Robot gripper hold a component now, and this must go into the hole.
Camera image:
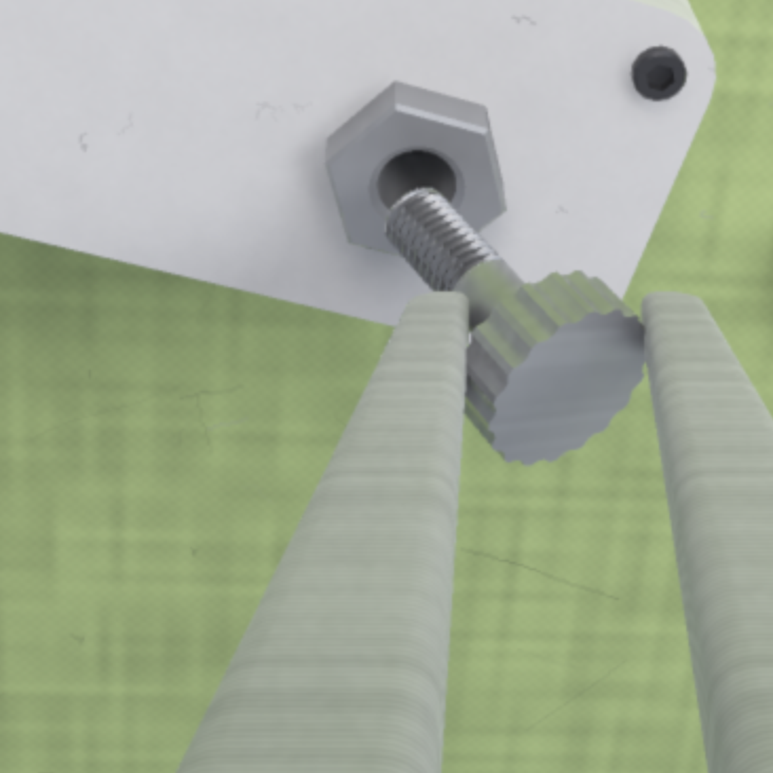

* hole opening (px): (417, 189)
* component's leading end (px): (413, 216)
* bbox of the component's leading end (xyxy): [383, 186, 443, 244]
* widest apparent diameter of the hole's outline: 80 px
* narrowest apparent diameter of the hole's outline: 69 px
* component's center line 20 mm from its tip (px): (547, 363)
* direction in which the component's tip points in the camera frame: [-0.55, -0.53, 0.65]
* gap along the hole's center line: 4.5 mm
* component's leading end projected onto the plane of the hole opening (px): (412, 189)
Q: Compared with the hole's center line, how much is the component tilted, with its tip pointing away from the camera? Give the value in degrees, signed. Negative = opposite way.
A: -10
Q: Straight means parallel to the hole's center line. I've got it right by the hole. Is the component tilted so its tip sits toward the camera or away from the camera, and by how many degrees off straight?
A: Tip toward the camera, 10°
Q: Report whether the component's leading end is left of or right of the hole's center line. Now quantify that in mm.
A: left, 0.4 mm
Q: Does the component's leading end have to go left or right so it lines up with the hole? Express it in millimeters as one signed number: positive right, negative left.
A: +0.4
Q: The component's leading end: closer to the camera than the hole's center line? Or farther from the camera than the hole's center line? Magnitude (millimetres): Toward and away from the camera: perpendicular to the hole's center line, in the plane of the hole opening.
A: 0.0 mm
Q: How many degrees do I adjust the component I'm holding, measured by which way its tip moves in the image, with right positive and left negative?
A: 29°
